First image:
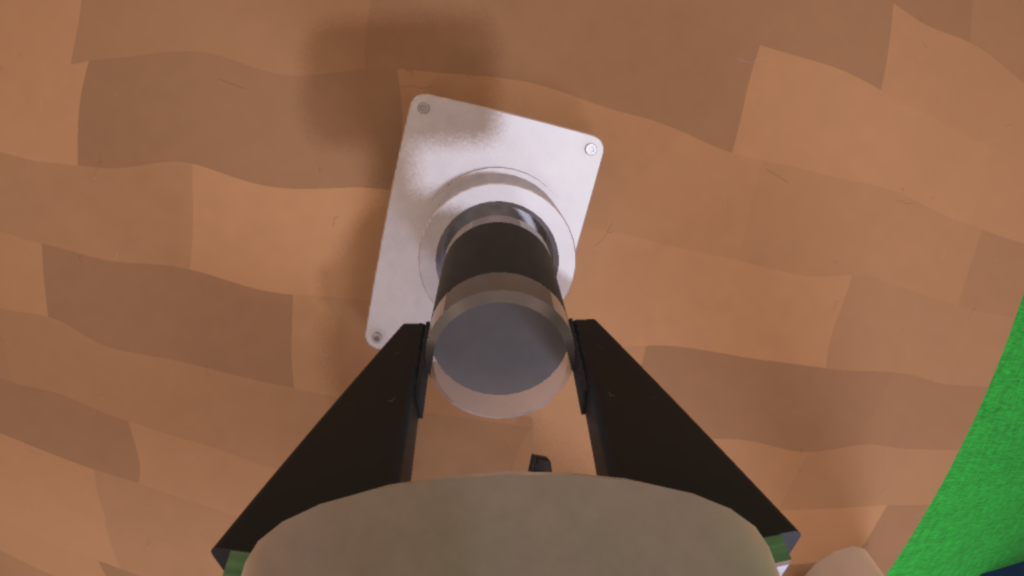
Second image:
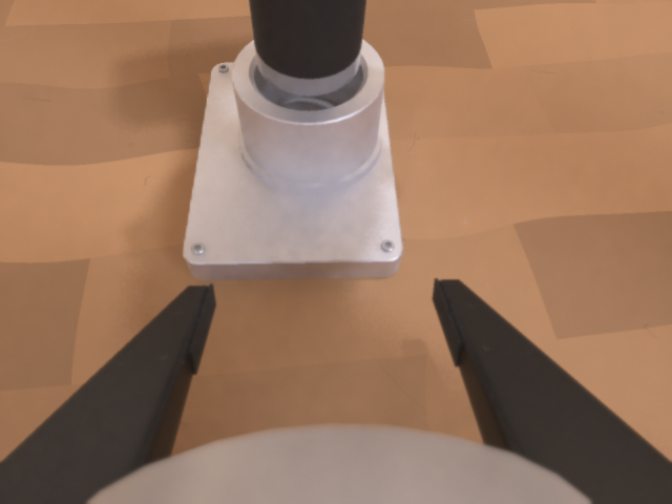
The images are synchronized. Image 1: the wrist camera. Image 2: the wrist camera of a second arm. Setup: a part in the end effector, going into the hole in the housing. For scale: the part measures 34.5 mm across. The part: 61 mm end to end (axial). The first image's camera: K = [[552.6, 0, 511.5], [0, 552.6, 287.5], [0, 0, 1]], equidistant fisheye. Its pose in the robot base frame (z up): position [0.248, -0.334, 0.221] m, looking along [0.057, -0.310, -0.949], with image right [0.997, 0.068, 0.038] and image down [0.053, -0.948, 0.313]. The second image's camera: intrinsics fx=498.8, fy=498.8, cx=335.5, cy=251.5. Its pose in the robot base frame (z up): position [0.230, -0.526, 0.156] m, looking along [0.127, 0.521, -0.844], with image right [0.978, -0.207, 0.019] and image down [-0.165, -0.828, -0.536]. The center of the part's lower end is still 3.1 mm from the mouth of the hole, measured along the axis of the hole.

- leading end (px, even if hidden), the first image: (497, 264)
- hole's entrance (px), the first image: (497, 262)
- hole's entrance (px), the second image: (308, 69)
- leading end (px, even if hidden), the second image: (308, 62)
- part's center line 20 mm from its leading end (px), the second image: (308, 9)
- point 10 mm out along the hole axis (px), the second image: (307, 43)
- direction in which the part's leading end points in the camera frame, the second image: [-0.04, 0.45, 0.89]
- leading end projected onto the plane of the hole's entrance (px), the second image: (308, 69)
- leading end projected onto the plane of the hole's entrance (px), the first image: (497, 262)
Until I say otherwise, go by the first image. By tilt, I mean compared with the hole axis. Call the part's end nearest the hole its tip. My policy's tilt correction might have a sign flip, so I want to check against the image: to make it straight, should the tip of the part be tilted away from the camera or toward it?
The tip should be tilted away from the camera.
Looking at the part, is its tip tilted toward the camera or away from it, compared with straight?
toward
